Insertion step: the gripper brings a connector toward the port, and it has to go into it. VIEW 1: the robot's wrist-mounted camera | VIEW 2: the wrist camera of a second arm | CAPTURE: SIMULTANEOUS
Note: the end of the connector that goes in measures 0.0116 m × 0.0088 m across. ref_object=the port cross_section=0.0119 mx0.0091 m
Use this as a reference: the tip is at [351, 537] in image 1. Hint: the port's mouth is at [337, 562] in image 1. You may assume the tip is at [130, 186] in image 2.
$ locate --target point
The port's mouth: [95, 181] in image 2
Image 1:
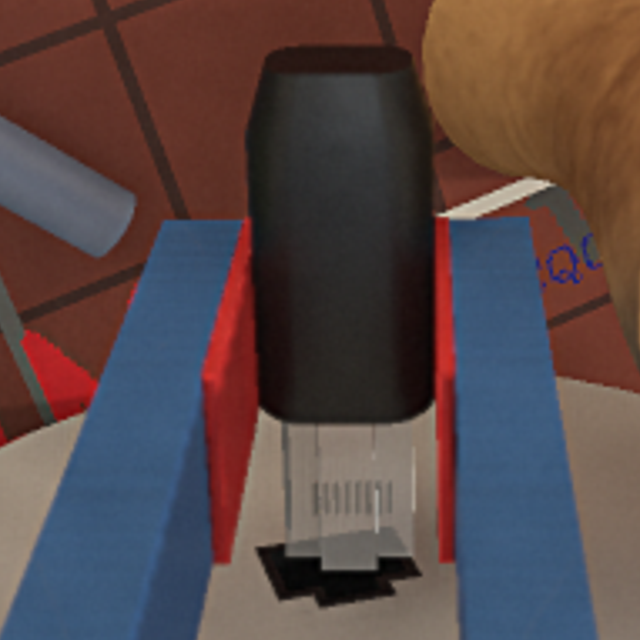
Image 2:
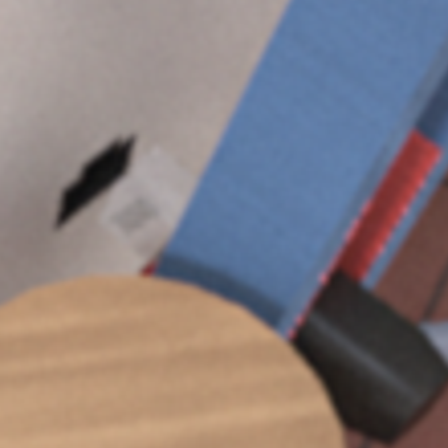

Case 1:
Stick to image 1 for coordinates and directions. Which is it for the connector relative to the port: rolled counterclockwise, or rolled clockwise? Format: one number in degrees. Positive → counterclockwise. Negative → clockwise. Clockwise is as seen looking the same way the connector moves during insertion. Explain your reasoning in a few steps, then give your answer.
Across its tip, its midline runs from [289, 538] to [413, 537]
Matched to the port, that would run from [291, 550] to [410, 526]
So it's rolled about 19° clockwise
Answer: -19

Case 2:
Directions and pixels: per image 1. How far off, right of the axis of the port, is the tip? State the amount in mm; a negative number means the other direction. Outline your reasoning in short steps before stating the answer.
Tip at [351, 537], port at [337, 562]
Gap along the axis ≈ 5.5 mm
Pushed straight in, it lands at [350, 587]
Its miss has a component of 13.4 px right
Scale that way ≈ 10.43 px/mm
Offset = 13.4 / 10.43 = 1.3 mm
Answer: 1.3

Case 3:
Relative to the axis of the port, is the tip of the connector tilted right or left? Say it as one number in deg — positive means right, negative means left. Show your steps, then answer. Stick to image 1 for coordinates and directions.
Tip at [351, 537]
30 mm back along its center line: [343, 244]
If it were straight, that would be at [358, 243]
The difference has a component of 15.5 px left
At about 11.46 px/mm, that's 15.5 / 11.46 = 1.4 mm
Its rear end leans asin(1.4 / 30) = 3° that way, so its tip points right
Answer: 3

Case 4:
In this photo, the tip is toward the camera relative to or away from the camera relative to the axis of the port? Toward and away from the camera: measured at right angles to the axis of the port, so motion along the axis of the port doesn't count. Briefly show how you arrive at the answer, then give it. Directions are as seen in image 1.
Image 1: tip at [351, 537], port at [337, 562]
Image 2: tip at [130, 186], port at [95, 181]
Let g be the gap along the axis, d the offset away from image 1's camera, and s the offset to the right in image 1
s ≈ 1.3 mm
In image 1 it looks 2.2 mm out along the axis: 0.83 g + 0.55 d = 2.2
In image 2 it looks -2.4 mm across the axis (down is positive): 0.76 d + 0.65 s = -2.4
Solving: g = 5.5 mm, d = -4.3 mm
Answer: toward

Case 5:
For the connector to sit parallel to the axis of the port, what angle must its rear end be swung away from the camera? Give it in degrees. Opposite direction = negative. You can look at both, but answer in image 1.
0
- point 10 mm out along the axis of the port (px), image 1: [339, 472]
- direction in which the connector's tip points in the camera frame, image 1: [0.01, 0.94, 0.34]
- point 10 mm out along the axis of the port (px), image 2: [150, 227]
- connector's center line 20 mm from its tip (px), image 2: [251, 278]
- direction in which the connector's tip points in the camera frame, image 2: [-0.72, -0.62, 0.31]
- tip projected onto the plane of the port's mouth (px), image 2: [99, 160]
